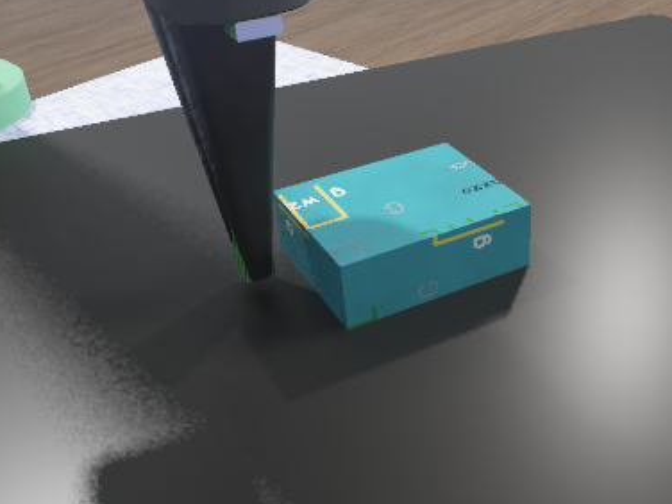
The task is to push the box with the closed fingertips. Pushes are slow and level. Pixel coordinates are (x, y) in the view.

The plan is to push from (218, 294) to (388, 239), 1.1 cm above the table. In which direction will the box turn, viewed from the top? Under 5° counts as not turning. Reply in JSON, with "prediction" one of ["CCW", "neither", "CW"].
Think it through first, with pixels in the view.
In the view, it goes mostly right.
The center of mass is at (401, 227). Projected to the push's height, it's at (401, 234).
The push's line passes through the center of mass.
Pushing right, through the center of mass, slides it with almost no turn.
Answer: {"prediction": "neither"}
